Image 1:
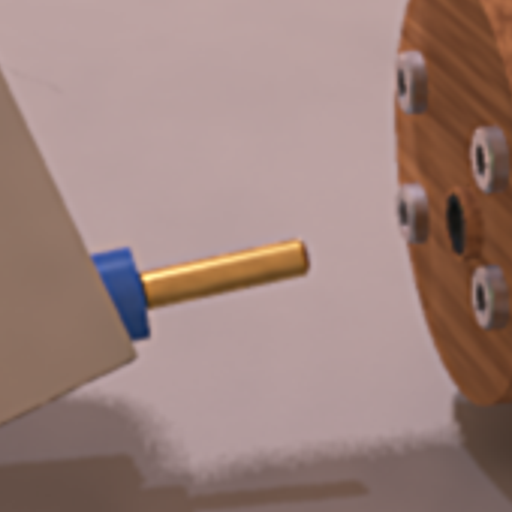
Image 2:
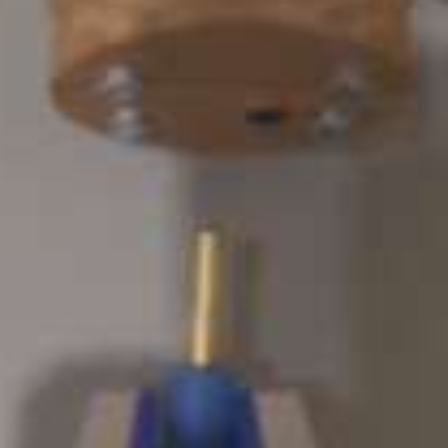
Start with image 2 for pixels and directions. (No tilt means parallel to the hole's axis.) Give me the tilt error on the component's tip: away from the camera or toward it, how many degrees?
Toward the camera, 7°

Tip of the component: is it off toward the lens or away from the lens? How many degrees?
Toward the lens, 7°

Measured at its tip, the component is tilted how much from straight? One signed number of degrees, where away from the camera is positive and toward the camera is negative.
-7°

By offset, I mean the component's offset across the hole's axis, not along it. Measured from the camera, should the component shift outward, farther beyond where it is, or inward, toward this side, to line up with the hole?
Inward

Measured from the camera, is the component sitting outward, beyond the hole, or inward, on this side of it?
Outward

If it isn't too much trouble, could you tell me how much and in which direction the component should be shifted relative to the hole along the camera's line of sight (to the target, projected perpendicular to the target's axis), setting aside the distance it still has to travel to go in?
4.2 mm toward the camera

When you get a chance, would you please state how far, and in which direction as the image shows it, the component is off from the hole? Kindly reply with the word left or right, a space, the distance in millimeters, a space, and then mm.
left 8.0 mm

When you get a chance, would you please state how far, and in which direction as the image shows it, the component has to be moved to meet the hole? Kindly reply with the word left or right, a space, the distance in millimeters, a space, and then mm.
right 8.0 mm

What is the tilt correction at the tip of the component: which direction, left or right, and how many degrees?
Left, 4°
